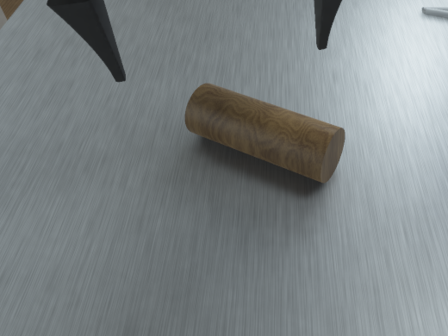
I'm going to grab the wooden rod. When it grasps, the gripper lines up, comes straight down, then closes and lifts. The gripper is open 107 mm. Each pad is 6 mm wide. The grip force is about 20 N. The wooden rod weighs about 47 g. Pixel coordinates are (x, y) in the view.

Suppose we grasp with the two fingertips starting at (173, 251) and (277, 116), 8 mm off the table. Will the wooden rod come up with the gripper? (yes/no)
yes
